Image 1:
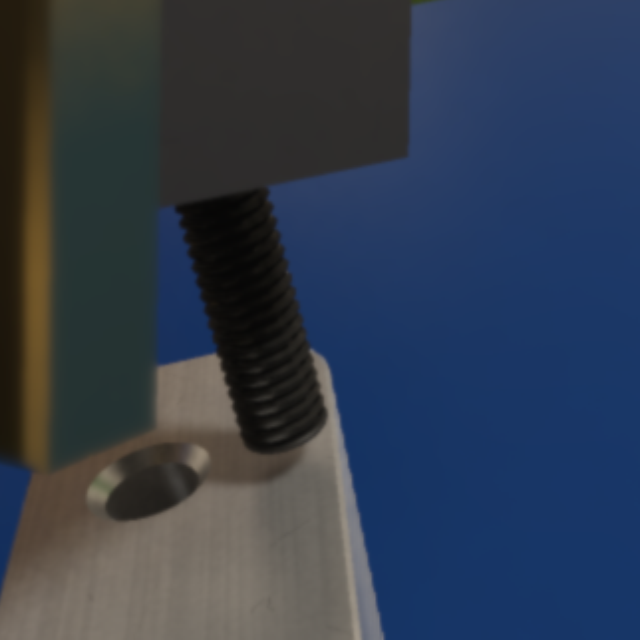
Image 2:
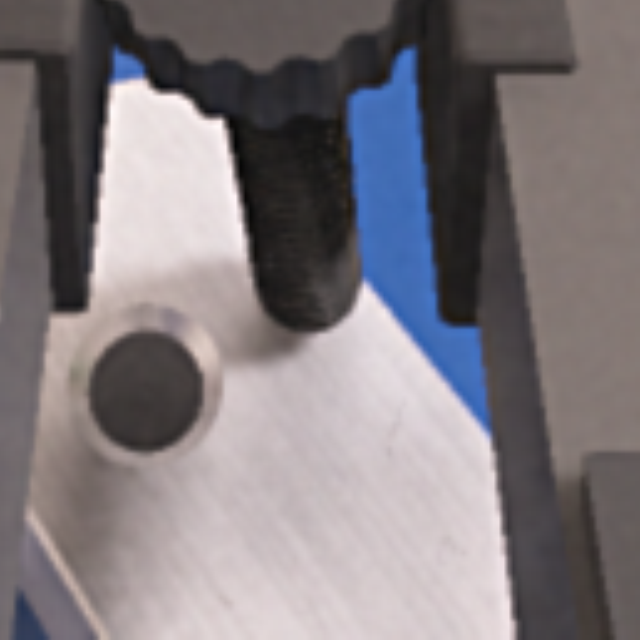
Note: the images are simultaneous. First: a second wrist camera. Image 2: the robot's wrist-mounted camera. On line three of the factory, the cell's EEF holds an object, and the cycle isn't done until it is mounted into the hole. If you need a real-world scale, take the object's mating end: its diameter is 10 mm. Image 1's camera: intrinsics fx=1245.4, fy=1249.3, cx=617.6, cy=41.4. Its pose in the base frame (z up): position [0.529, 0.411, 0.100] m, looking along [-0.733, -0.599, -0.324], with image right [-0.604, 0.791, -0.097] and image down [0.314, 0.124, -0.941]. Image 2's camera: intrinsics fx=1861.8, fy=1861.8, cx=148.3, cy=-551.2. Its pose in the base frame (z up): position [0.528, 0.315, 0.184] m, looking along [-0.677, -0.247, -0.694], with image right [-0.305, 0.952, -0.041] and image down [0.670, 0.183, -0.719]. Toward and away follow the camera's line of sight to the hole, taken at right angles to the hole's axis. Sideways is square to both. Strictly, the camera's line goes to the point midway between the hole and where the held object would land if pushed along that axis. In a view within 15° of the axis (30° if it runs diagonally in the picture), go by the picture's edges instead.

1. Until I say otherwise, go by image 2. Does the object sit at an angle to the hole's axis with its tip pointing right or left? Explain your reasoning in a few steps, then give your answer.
Tip at [307, 279]
30 mm back along its center line: [286, 118]
If it were straight, that would be at [314, 121]
The difference has a component of 27.4 px left
At about 12.89 px/mm, that's 27.4 / 12.89 = 2.1 mm
Its back end leans asin(2.1 / 30) = 4° that way, so its tip points right
Answer: right
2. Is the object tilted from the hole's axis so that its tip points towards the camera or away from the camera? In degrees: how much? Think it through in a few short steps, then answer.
If it were straight, the object would be seen about 22° from end-on
It's seen about 23° from end-on
Its back end leans 23 - 22 = 1° away from the camera, so its tip points towards the camera
Answer: towards, 1°
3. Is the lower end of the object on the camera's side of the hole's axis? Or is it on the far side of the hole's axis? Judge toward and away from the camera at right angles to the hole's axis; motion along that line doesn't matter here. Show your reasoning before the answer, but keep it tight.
Image 2: tip at [307, 279], hole at [145, 383]
Image 1: tip at [286, 429], hole at [149, 479]
Let g be the gap along the axis, d the offset away from image 2's camera, and s the offset to the right in image 2
s ≈ 14.6 mm
In image 2 it looks 6.3 mm out along the axis: 0.33 g + 0.94 d - 0.11 s = 6.3
In image 1 it looks 0.0 mm out along the axis: 0.84 g + 0.37 d - 0.4 s = 0.0
Solving: g = 3.8 mm, d = 7.1 mm
Answer: far side
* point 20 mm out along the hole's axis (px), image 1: [109, 328]
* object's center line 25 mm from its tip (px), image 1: [231, 232]
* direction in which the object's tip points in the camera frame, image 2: [0.11, 0.72, 0.68]
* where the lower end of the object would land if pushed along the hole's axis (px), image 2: [306, 297]
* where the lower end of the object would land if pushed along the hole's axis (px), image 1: [292, 458]
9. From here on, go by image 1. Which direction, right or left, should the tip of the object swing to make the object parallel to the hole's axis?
left
